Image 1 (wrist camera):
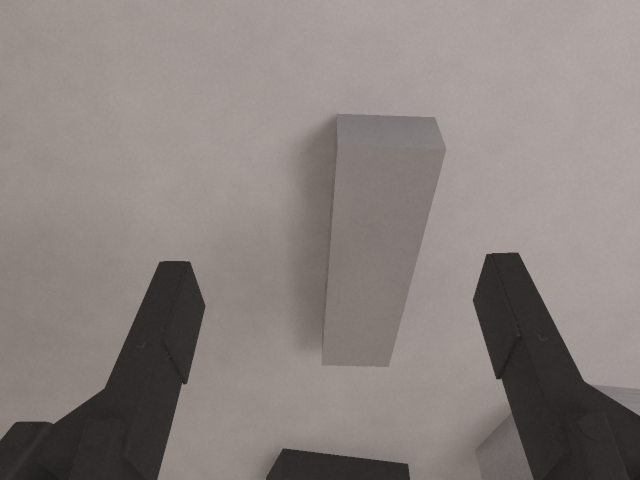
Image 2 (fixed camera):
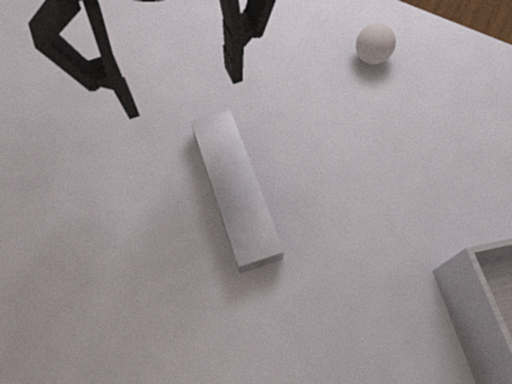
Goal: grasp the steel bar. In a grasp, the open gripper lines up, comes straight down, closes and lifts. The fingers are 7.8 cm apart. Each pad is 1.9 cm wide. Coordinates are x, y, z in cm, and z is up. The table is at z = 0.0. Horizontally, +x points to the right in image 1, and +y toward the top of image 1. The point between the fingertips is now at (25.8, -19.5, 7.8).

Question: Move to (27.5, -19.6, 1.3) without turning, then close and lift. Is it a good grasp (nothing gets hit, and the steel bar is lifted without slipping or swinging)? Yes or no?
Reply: No
